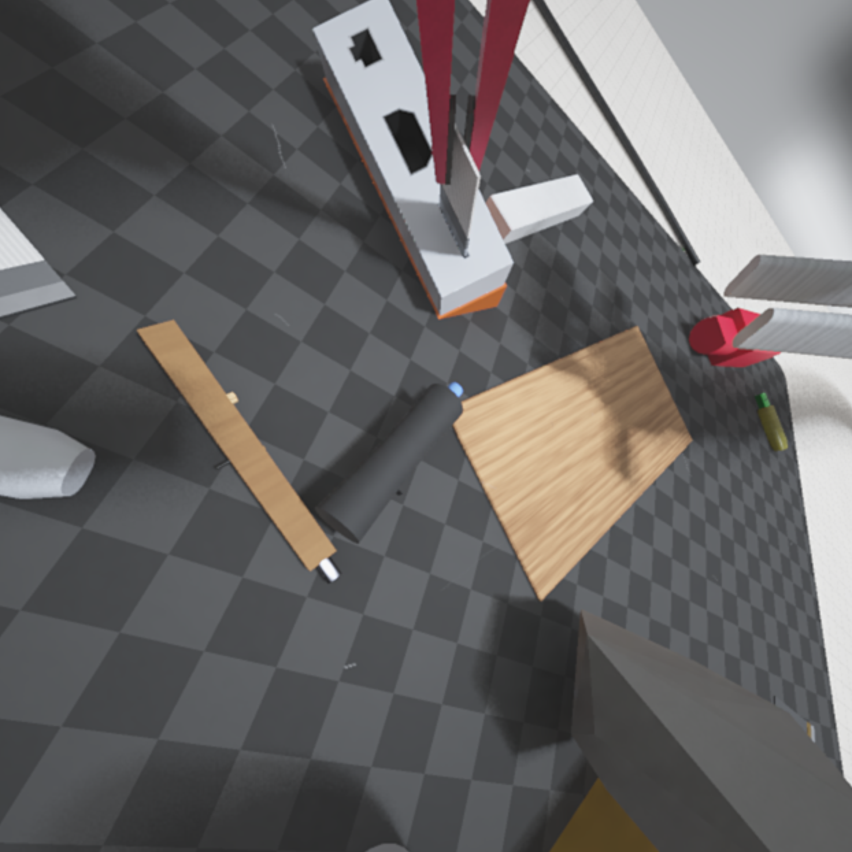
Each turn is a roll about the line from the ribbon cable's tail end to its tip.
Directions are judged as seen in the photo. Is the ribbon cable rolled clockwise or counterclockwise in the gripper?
Counterclockwise
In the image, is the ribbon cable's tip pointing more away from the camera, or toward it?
Away
